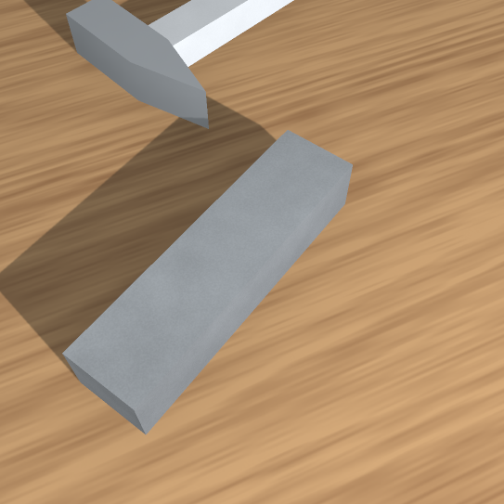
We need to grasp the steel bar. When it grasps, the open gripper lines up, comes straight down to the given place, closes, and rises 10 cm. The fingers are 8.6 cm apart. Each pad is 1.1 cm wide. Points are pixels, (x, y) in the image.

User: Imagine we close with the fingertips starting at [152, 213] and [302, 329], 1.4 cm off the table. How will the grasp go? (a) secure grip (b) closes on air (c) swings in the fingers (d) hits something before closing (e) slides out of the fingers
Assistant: a
